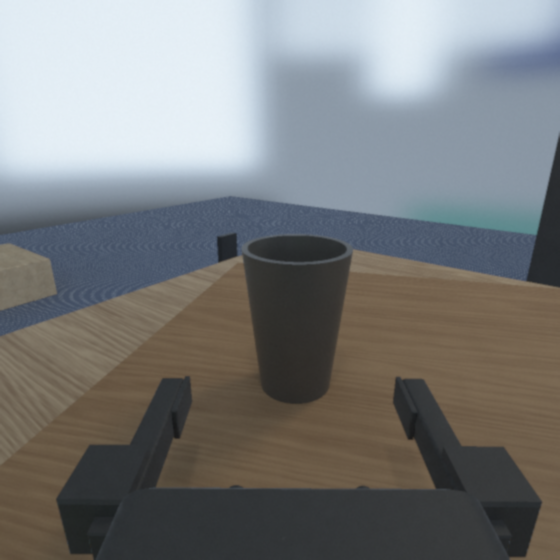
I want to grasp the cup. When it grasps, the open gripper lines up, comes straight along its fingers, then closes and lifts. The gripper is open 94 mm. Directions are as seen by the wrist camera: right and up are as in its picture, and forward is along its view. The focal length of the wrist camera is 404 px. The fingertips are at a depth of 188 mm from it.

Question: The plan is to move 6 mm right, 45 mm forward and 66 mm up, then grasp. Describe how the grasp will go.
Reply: It's held firmly, and lifts cleanly.
